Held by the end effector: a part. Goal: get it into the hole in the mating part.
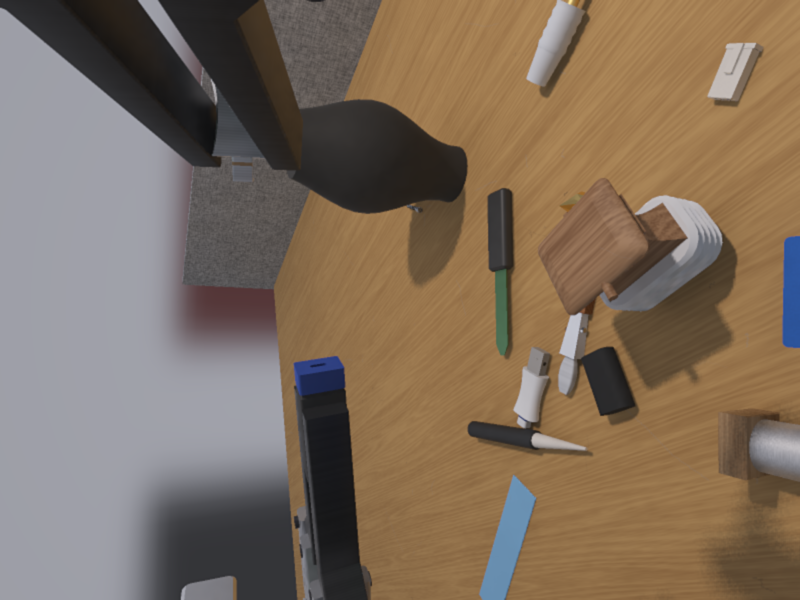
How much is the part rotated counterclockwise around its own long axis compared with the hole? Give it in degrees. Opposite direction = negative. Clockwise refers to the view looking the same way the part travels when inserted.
4
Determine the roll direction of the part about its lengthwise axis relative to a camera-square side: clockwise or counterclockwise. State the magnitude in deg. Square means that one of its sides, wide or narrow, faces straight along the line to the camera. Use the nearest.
Counterclockwise, 6°
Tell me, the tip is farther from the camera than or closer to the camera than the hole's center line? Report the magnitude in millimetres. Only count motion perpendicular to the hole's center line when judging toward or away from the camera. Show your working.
Tip at (243, 181), hole at (318, 365)
Gap along the axis ≈ 53.2 mm
Pushed straight in, it lands at (268, 395)
Its miss has a component of 23.3 px closer to the camera
Scale that way ≈ 1.47 px/mm
Offset = 23.3 / 1.47 = 15.9 mm
Final answer: Closer, 15.9 mm
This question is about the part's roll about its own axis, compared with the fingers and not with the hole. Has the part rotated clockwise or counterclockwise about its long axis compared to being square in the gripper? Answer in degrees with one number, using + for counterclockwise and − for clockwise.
23
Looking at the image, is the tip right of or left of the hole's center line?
Left
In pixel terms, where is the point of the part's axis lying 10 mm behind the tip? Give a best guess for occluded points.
(241, 135)
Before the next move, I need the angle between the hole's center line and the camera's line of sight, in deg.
68°
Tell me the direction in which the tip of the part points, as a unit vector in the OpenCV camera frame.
[-0.04, 0.97, 0.25]
